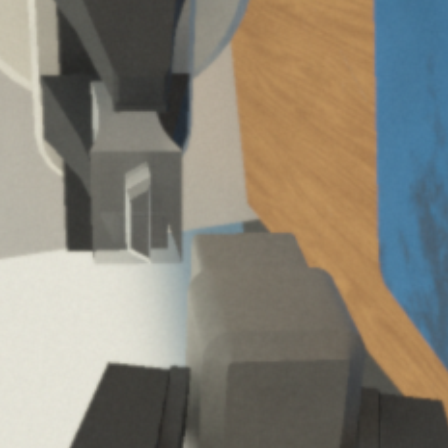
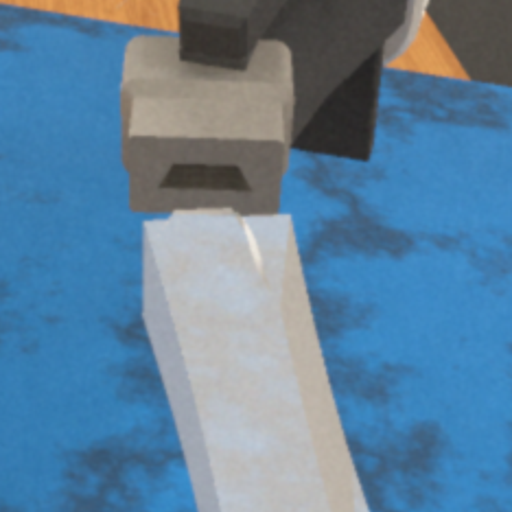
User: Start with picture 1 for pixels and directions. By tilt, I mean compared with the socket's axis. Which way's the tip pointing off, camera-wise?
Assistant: Toward the camera.
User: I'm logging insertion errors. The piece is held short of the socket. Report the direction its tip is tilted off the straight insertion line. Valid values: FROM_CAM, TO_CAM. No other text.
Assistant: TO_CAM
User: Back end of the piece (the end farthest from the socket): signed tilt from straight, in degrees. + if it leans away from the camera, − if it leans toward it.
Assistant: 9°
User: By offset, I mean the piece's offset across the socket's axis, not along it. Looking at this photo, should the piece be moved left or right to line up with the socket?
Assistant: It should be moved right.
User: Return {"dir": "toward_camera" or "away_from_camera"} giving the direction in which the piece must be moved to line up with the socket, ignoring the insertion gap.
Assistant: {"dir": "away_from_camera"}
